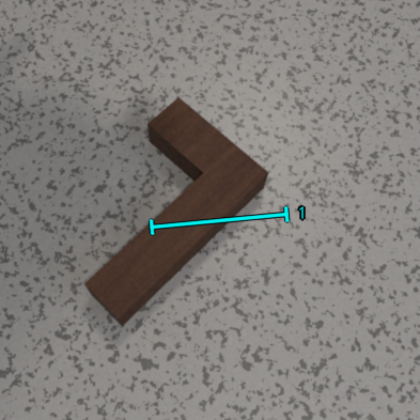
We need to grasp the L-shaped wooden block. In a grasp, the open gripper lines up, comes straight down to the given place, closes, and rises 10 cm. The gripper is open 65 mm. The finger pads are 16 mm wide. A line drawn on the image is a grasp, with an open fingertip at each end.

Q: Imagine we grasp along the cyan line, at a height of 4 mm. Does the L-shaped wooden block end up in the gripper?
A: No.
